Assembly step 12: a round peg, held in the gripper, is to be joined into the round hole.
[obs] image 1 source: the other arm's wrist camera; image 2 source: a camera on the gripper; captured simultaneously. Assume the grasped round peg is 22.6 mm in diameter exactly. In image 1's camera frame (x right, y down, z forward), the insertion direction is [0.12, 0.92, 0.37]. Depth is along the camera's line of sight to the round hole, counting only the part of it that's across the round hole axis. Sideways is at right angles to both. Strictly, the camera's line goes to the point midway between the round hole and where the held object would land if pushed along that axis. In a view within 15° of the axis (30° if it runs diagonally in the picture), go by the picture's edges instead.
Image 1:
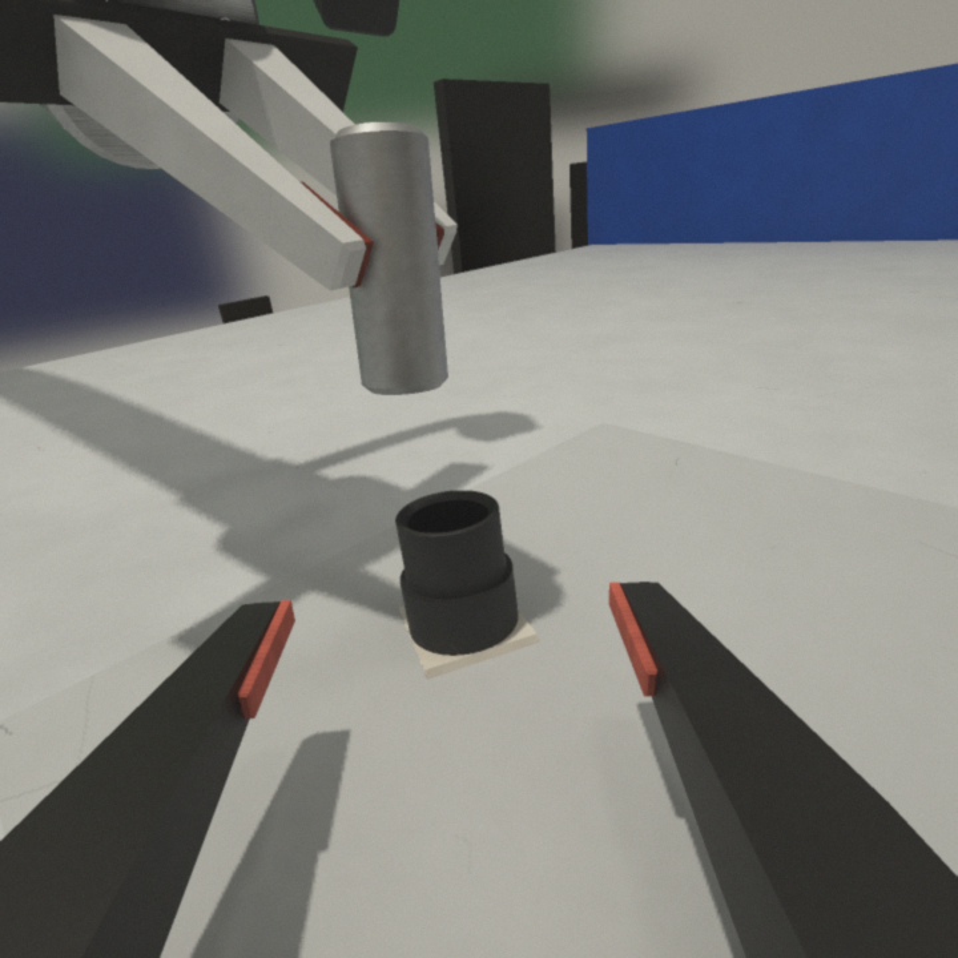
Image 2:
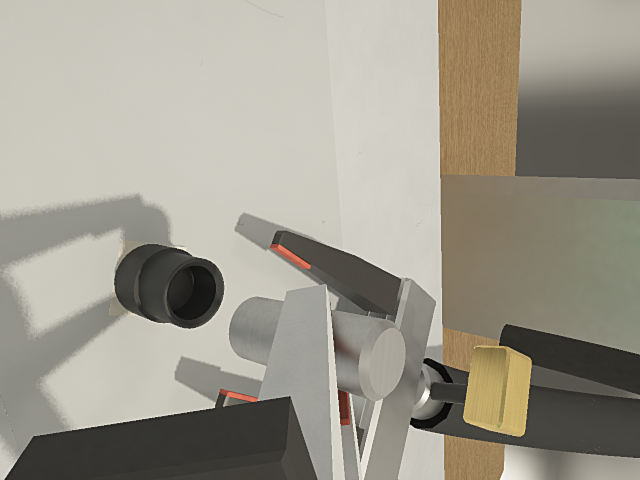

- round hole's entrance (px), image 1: [447, 510]
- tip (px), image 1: [406, 387]
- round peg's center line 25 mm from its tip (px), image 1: [395, 287]
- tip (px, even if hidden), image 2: [250, 326]
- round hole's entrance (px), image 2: [196, 293]
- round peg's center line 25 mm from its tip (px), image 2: [299, 339]
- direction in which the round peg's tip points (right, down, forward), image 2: [-0.75, -0.04, 0.66]
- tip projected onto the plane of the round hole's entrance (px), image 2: [192, 306]
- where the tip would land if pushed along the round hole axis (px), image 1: [427, 514]
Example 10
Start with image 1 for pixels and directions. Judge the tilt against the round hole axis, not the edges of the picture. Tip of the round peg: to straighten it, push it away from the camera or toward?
Away
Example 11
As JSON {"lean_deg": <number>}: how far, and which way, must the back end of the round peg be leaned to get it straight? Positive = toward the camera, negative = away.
{"lean_deg": 2}
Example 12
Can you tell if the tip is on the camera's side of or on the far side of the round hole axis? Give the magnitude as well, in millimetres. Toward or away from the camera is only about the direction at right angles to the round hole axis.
camera's side, 0.3 mm
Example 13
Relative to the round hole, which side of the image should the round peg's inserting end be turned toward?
Right
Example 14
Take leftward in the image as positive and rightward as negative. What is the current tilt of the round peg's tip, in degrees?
3°
